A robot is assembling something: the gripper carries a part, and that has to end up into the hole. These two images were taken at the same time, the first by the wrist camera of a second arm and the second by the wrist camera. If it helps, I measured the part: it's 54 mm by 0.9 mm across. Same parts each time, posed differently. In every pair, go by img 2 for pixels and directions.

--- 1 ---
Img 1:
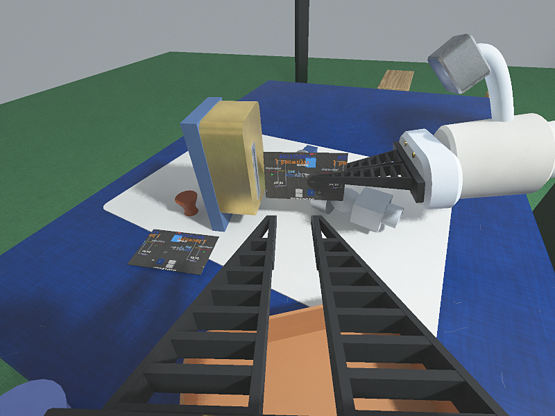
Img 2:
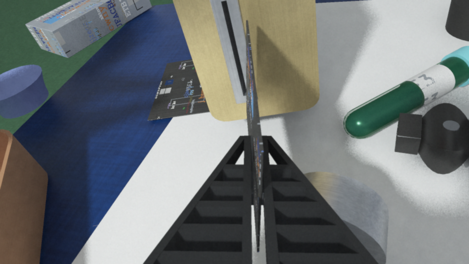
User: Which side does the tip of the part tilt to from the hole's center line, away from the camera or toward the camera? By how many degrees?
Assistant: Away, 1 degree
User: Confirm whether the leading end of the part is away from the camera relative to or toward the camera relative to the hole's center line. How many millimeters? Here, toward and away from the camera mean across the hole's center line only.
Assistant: Away, 5.9 mm
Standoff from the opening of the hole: 7.2 mm

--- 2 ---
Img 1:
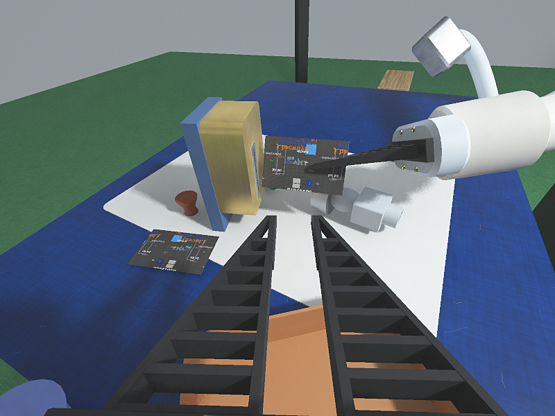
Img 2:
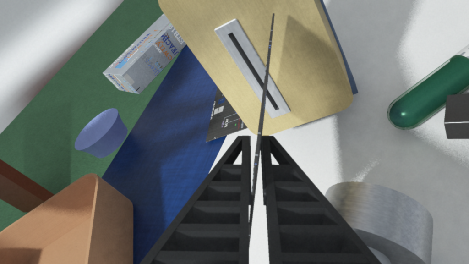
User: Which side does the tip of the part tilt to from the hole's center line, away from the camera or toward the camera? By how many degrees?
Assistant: Toward, 2 degrees
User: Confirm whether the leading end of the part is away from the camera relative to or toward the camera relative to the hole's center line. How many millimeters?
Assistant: Toward, 11.3 mm
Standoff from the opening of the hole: 6.0 mm

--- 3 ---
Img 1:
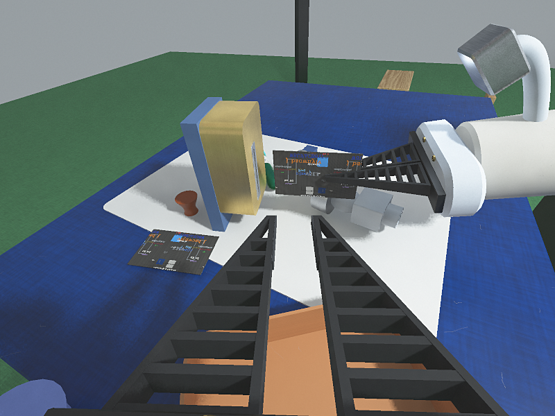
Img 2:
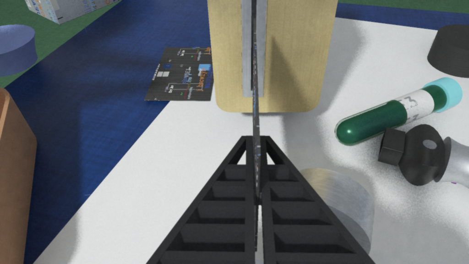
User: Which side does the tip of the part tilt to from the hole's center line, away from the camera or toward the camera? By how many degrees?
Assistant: 0 degrees
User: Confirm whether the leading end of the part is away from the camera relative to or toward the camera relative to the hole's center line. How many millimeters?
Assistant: 0.0 mm
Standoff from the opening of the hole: 19.1 mm

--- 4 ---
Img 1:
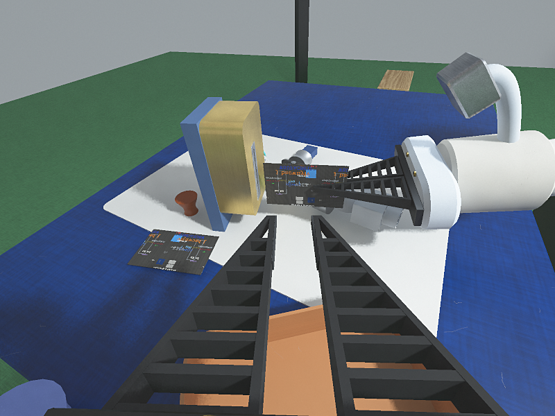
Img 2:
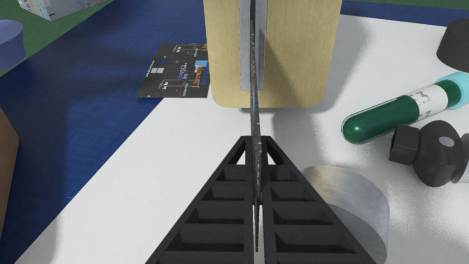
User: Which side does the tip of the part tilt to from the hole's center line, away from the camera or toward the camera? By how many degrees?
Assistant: 0 degrees
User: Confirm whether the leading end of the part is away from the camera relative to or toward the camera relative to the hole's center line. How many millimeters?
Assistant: Away, 14.5 mm
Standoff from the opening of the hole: 8.3 mm

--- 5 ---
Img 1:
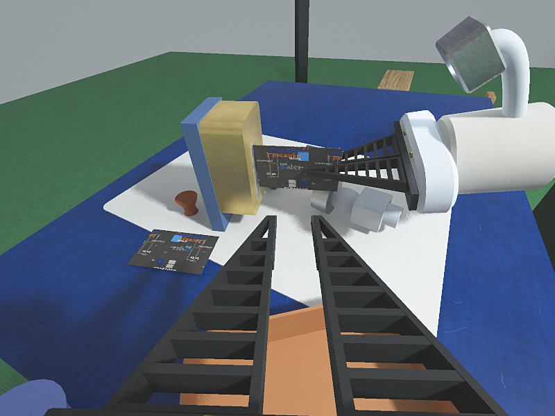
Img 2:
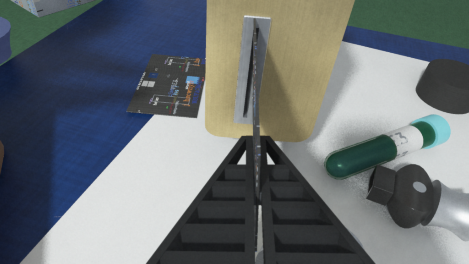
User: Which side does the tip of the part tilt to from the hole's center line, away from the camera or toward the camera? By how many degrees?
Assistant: 0 degrees
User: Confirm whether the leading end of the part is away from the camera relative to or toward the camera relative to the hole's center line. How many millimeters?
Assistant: Toward, 5.5 mm
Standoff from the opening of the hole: 0.2 mm

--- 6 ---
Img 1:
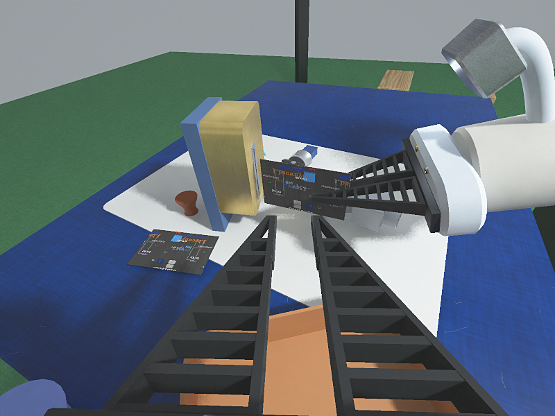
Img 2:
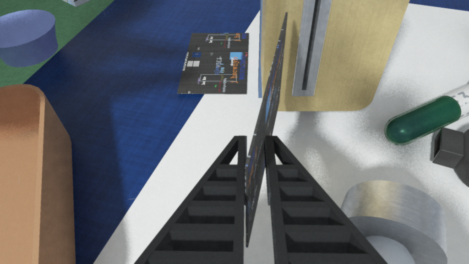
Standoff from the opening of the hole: 9.6 mm
